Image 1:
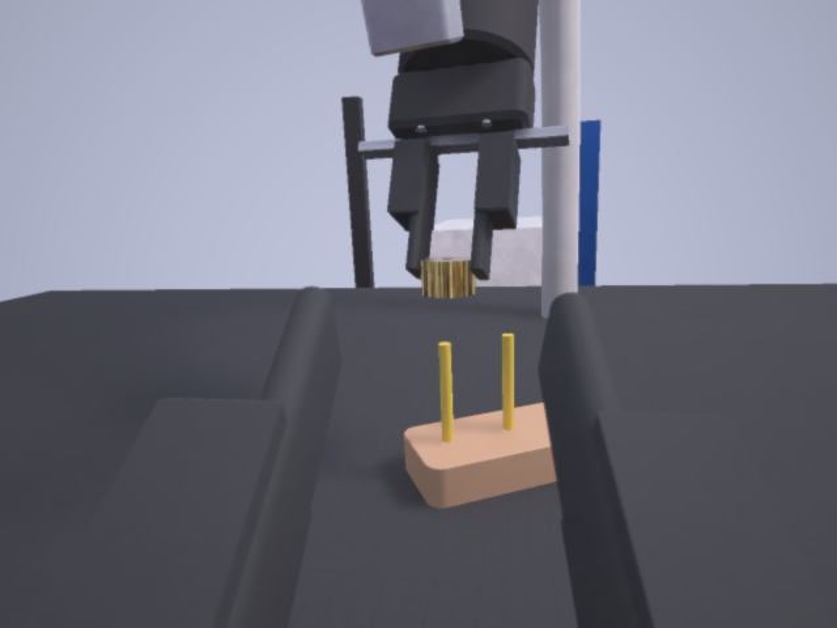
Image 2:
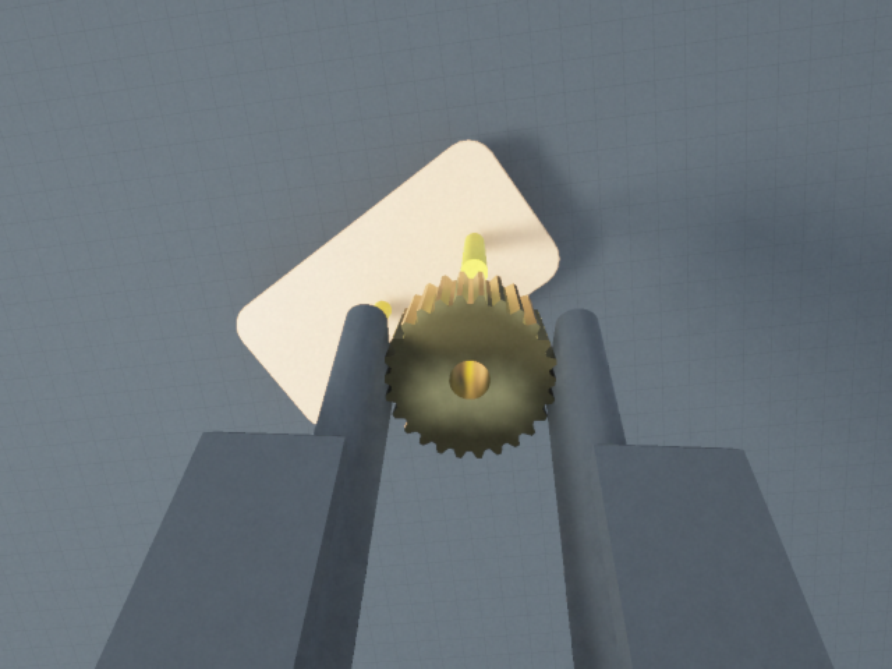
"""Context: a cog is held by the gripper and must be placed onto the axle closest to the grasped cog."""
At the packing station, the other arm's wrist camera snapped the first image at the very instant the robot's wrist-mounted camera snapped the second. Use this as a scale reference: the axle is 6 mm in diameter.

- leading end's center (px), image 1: [448, 293]
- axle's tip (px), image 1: [444, 343]
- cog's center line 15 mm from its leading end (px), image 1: [447, 264]
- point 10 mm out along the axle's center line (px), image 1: [443, 324]
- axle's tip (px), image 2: [474, 273]
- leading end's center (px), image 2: [470, 344]
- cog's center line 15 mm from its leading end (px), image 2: [469, 374]
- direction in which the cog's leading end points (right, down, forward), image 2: [0.05, -0.30, 0.95]
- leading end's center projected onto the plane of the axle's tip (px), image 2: [471, 312]
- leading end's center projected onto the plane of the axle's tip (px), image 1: [449, 338]
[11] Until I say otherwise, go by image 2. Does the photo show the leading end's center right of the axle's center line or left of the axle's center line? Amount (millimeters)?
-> 0 mm
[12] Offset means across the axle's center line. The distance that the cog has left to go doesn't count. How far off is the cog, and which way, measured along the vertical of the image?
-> 9 mm toward the bottom
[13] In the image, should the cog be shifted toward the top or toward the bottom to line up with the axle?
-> Toward the top
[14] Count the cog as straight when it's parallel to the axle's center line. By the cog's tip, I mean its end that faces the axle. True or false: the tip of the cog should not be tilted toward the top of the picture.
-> True
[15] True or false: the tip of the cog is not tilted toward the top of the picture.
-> False
